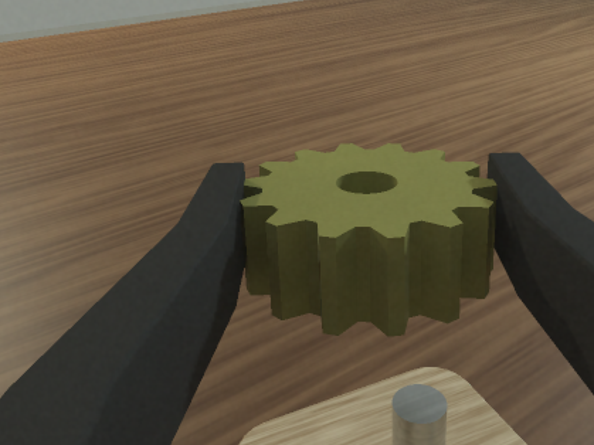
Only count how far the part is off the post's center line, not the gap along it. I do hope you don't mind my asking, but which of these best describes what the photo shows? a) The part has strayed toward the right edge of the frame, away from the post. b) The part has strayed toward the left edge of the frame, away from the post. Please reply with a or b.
b
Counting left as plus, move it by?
-10.8 mm
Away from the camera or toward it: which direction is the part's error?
Away from the camera.
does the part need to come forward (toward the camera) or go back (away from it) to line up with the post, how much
forward, 5.4 mm
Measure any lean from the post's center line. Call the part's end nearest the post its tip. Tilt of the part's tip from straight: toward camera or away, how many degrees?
Toward, 3°
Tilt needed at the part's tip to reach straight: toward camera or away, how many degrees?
Away, 3°
